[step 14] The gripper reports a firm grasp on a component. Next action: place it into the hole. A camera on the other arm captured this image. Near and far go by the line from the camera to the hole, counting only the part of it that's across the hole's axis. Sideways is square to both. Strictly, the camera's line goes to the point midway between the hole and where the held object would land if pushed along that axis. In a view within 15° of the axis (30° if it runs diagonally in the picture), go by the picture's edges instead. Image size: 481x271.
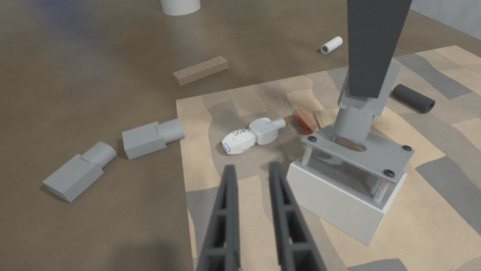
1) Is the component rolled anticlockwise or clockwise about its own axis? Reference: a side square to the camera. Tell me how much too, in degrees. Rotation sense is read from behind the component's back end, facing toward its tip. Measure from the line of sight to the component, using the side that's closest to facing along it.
anticlockwise, 12°
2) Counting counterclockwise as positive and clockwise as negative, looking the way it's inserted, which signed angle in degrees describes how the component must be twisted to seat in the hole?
-26°
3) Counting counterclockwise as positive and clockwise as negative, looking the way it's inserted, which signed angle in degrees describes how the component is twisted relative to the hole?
26°
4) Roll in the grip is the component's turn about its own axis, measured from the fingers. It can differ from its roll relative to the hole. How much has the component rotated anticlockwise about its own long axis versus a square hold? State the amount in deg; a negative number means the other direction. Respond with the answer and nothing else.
14
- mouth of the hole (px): (347, 142)
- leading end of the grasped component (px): (348, 134)
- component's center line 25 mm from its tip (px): (360, 102)
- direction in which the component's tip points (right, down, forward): [-0.16, 0.89, 0.43]
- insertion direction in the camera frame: [-0.16, 0.89, 0.43]
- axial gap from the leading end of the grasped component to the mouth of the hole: 6.9 mm
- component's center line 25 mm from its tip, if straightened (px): (360, 102)
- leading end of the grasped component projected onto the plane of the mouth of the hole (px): (345, 143)
